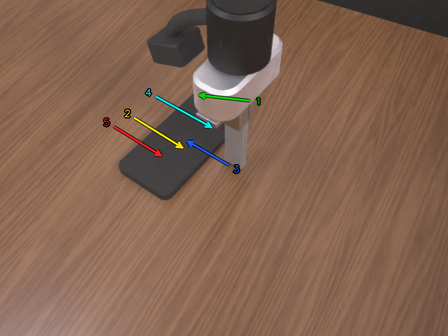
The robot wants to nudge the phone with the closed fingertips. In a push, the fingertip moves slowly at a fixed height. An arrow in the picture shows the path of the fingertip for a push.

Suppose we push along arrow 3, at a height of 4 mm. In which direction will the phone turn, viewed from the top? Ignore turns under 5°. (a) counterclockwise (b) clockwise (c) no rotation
c
